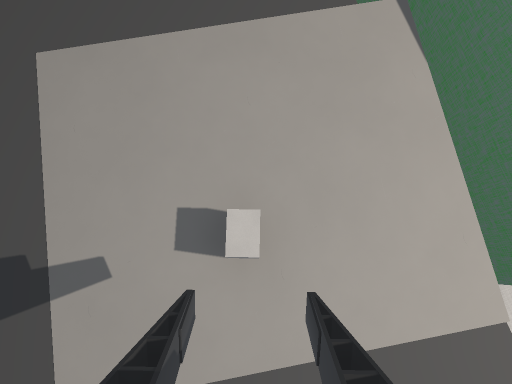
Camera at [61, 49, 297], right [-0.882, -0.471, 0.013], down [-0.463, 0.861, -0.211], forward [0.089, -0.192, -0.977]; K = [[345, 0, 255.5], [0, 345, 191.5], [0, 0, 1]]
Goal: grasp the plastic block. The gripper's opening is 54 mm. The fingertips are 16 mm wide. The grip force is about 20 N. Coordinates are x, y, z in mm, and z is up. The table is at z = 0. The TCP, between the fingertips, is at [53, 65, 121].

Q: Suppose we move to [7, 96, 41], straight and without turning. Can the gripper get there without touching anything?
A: Yes

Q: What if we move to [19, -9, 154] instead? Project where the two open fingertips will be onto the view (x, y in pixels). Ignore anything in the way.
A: [339, 191] and [465, 193]

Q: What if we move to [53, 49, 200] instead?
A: [179, 279] and [377, 283]

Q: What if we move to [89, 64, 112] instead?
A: [139, 266] and [243, 268]
